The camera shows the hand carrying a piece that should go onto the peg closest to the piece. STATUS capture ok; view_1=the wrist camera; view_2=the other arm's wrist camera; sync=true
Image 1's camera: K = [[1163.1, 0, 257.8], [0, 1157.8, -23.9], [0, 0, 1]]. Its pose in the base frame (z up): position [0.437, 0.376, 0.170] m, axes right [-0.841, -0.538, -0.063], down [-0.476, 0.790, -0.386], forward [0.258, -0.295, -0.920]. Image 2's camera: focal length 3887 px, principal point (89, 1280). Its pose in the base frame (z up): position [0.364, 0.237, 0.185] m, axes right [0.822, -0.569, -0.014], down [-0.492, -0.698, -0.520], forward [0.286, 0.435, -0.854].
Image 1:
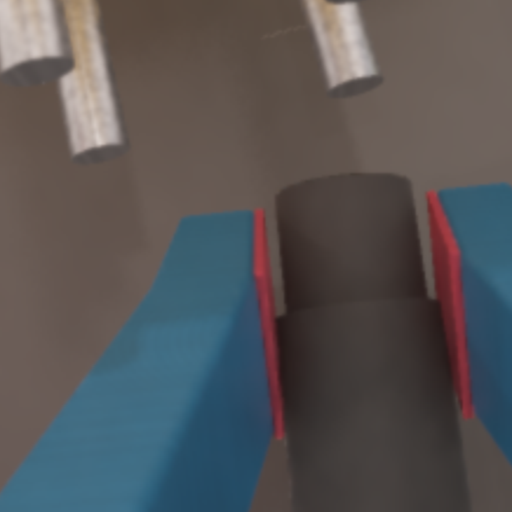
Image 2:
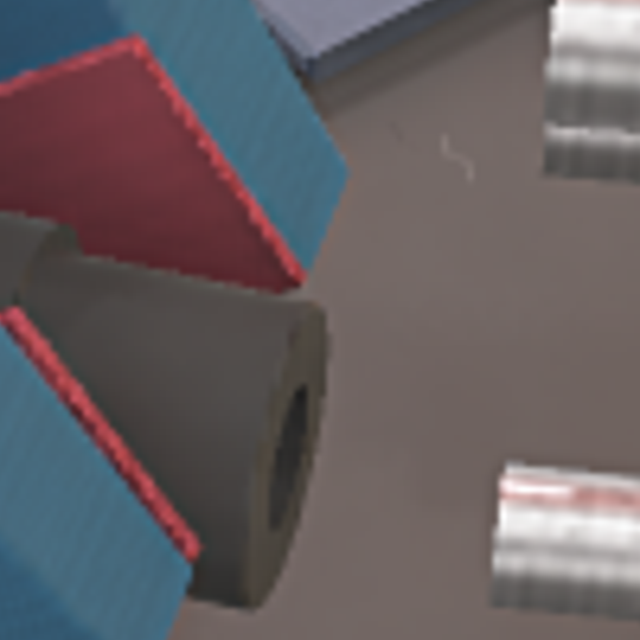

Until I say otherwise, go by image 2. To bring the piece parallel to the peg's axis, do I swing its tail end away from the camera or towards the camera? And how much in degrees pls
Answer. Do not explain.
towards, 7 degrees
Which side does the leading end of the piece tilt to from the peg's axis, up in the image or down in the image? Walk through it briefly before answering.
Leading end at (288, 459)
10 mm back along its center line: (107, 421)
If it were straight, that would be at (100, 440)
The difference has a component of 20.2 px up in the image
At about 19.29 px/mm, that's 20.2 / 19.29 = 1.0 mm
Its tail end leans asin(1.0 / 10) = 6° that way, so its leading end points down in the image
=> down
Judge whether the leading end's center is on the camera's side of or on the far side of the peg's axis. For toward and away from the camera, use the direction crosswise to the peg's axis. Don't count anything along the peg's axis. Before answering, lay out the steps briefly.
Image 2: leading end at (288, 459), peg at (497, 535)
Image 1: leading end at (342, 188), peg at (355, 87)
Let g be the gap along the axis, d the offset away from image 2's camera, and s the offset downward in image 2
s ≈ -2.8 mm
In image 2 it looks 11.4 mm out along the axis: 1.0 g - 0.01 d = 11.4
In image 1 it looks -4.9 mm across the axis (right is positive): -0.75 d + 0.66 s = -4.9
Solving: g = 11.4 mm, d = 4.1 mm
=> far side
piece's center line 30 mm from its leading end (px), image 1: (375, 459)
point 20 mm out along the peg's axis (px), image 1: (403, 246)
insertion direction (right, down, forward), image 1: [-0.25, -0.89, 0.39]
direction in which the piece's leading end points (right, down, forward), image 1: [-0.09, -0.92, 0.38]
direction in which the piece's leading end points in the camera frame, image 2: [0.95, 0.24, -0.18]
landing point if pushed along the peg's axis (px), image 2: (504, 480)
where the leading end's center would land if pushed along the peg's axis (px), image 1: (317, 99)
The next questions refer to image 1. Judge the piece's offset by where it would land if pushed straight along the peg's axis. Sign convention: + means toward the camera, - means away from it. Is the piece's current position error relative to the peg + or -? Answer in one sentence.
The error is -.
